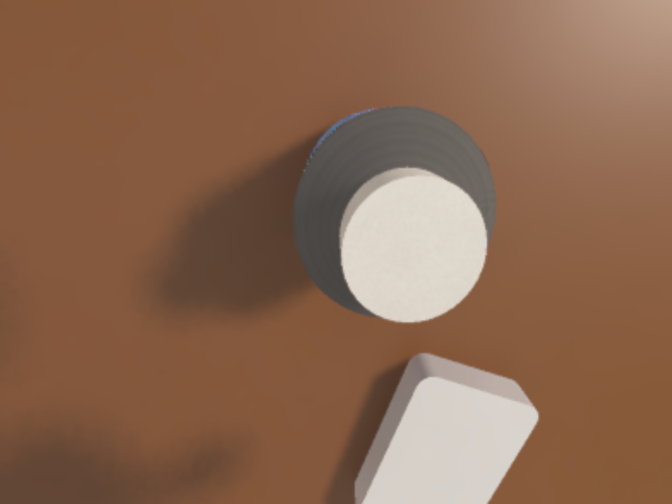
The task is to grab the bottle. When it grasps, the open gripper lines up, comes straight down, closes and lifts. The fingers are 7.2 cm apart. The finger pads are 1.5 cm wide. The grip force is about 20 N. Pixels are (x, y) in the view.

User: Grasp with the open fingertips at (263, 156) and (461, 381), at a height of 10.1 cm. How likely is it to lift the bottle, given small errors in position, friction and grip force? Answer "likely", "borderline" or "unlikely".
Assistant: borderline
